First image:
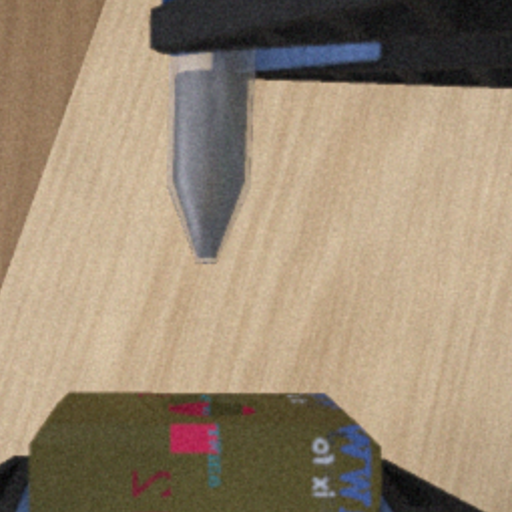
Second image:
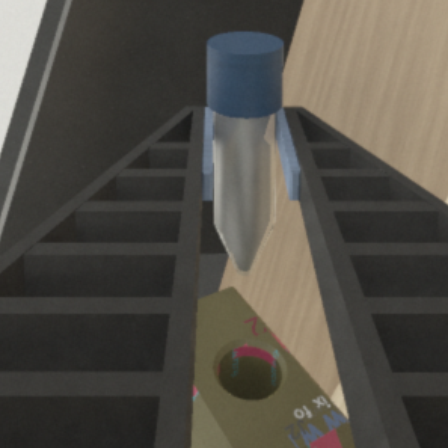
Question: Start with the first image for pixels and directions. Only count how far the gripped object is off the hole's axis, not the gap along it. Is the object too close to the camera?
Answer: Yes.
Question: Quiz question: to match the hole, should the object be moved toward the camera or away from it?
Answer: Away from it
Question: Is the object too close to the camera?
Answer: Yes.
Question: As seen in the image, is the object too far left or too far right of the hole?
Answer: Too far left
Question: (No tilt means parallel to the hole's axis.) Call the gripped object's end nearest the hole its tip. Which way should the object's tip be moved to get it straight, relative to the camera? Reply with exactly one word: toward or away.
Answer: toward
